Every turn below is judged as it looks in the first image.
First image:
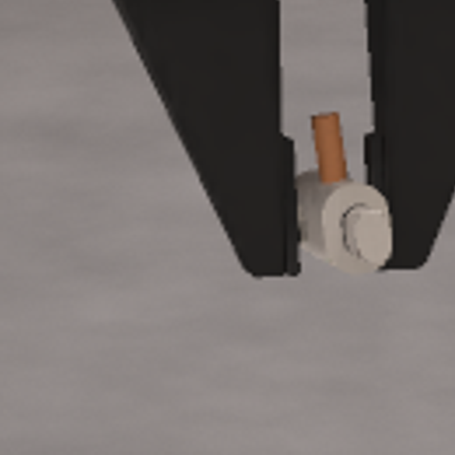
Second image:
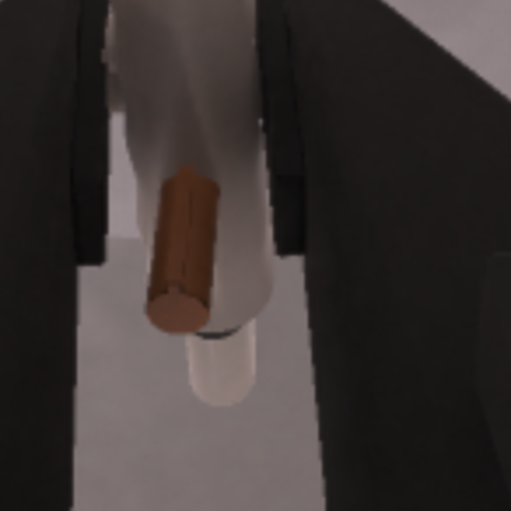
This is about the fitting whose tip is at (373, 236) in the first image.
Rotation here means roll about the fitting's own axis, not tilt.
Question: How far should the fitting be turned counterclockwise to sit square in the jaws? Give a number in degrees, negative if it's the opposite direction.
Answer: -6

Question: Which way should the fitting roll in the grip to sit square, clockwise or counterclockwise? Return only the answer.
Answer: Clockwise
